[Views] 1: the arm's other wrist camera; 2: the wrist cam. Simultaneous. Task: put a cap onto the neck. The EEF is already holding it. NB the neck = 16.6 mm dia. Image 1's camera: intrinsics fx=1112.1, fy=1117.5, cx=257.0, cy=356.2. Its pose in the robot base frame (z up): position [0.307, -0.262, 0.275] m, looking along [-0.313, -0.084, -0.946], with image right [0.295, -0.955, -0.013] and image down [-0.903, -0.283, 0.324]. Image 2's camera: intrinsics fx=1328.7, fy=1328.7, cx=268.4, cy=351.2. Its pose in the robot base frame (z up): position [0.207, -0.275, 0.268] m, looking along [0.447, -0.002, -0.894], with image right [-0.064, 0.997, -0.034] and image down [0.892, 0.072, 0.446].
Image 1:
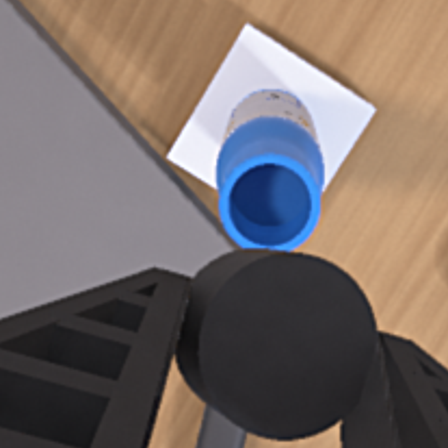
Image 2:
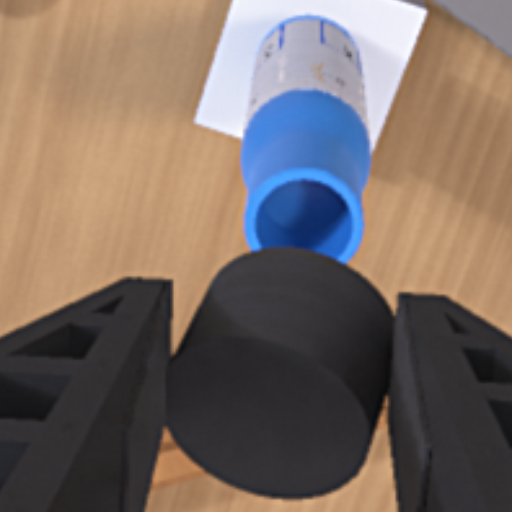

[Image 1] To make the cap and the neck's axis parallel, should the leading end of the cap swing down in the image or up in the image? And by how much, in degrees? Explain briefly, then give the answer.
Leading end at (254, 333)
10 mm back along its center line: (278, 342)
If it were straight, that would be at (253, 359)
The difference has a component of 15.2 px up in the image
At about 8.22 px/mm, that's 15.2 / 8.22 = 1.8 mm
Its back end leans asin(1.8 / 10) = 10° that way, so its leading end points down in the image
Final answer: up, 10°
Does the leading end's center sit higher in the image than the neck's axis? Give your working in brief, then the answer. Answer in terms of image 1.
Leading end at (254, 333), neck at (269, 205)
Gap along the axis ≈ 47.4 mm
Pushed straight on, it lands at (258, 245)
Its miss has a component of 40.1 px down in the image
Scale that way ≈ 6.04 px/mm
Offset = 40.1 / 6.04 = 6.6 mm
Final answer: no
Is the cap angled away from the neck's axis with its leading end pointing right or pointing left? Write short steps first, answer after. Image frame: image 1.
Leading end at (254, 333)
10 mm back along its center line: (278, 342)
If it were straight, that would be at (253, 359)
The difference has a component of 25.5 px right
At about 8.64 px/mm, that's 25.5 / 8.64 = 3.0 mm
Its back end leans asin(3.0 / 10) = 17° that way, so its leading end points left
Final answer: left
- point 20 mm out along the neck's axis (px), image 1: (269, 232)
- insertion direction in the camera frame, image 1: [0.01, -0.32, 0.95]
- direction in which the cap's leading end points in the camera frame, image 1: [-0.28, -0.13, 0.95]
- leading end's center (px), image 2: (301, 328)
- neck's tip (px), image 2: (303, 225)
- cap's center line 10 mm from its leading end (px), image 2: (275, 391)
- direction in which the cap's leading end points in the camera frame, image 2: [0.28, -0.64, 0.72]
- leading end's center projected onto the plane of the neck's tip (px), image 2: (305, 178)
